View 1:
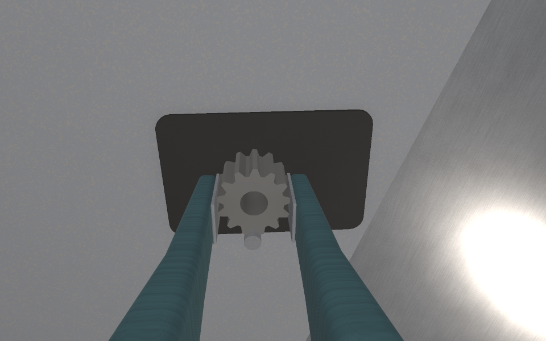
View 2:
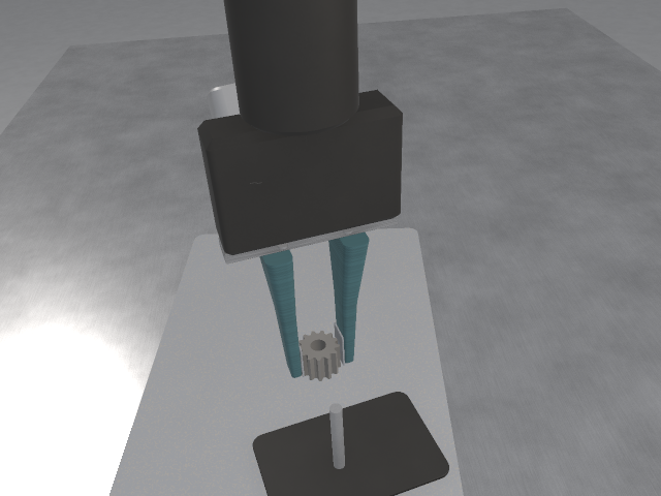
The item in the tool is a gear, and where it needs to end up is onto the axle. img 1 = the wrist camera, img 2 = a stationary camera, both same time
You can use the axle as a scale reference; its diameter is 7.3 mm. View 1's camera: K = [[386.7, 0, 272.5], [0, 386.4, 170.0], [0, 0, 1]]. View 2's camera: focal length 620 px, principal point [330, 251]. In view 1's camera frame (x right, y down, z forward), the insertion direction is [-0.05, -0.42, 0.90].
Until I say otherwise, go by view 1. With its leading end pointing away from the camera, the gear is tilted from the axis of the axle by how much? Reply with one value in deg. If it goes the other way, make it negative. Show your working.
If it were straight, the gear would be seen about 27° from end-on
It's seen about 27° from end-on
Its back end leans 27 - 27 = 0°
Final answer: 0

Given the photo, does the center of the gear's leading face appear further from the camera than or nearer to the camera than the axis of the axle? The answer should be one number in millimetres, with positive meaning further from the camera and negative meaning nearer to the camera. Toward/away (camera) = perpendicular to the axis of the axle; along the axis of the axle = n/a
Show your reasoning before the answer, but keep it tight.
View 1: leading end at [253, 180], axle at [252, 243]
View 2: leading end at [319, 365], axle at [335, 408]
Let g be the gap along the axis, d the offset away from view 1's camera, and s the offset to the right in view 1
s ≈ 0.6 mm
In view 1 it looks -23.2 mm out along the axis: 0.58 g + 0.81 d = -23.2
In view 2 it looks 25.8 mm out along the axis: 0.64 g - 0.74 d + 0.21 s = 25.8
Solving: g = 3.8 mm, d = -31.4 mm
Final answer: -31.4

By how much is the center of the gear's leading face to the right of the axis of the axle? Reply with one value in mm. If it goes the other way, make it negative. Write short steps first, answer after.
Leading end at [253, 180], axle at [252, 243]
Gap along the axis ≈ 3.9 mm
Pushed straight on, it lands at [253, 175]
Its miss has a component of 1.6 px to the right
Scale that way ≈ 2.49 px/mm
Offset = 1.6 / 2.49 = 0.6 mm
Final answer: +0.6
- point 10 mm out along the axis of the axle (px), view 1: [252, 258]
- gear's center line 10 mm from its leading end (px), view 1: [253, 193]
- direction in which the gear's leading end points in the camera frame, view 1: [-0.05, -0.42, 0.90]
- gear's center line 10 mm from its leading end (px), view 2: [318, 353]
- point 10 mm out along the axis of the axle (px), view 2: [334, 396]
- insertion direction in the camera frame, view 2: [0.05, 0.81, 0.59]
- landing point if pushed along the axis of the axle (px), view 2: [320, 370]
